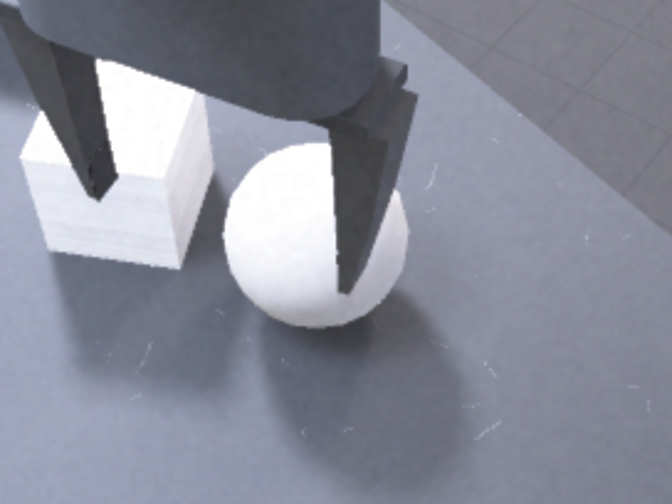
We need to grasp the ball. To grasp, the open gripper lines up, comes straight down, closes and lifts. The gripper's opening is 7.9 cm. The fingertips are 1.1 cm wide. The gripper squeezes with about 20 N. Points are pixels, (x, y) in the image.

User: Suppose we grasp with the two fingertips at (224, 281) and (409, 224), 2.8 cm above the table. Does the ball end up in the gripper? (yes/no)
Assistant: yes
